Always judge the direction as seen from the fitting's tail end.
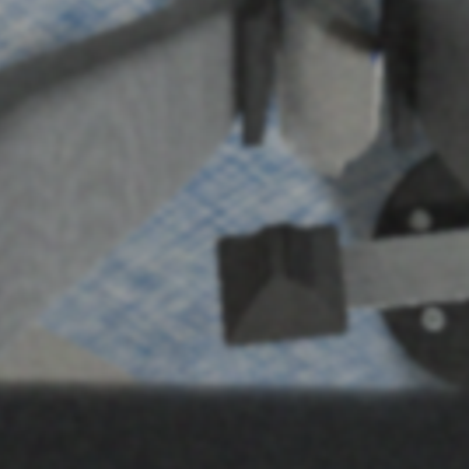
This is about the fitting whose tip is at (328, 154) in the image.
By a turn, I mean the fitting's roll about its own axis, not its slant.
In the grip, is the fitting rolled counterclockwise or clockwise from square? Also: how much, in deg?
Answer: Clockwise, 28.0°
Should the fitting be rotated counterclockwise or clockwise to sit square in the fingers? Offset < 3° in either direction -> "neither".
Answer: Counterclockwise
